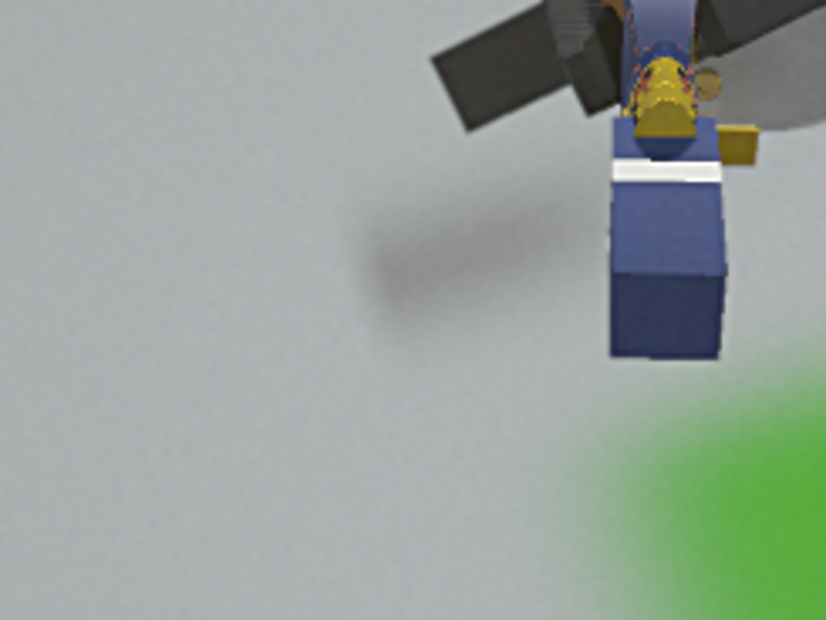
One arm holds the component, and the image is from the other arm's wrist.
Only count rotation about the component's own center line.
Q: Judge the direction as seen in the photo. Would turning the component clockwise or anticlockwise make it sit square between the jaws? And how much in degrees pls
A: 30 deg anticlockwise
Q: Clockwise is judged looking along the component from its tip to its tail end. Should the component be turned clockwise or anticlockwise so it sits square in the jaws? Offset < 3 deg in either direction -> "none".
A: anticlockwise
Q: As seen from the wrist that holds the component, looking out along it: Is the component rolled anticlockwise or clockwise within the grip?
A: anticlockwise
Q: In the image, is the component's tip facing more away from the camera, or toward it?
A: toward
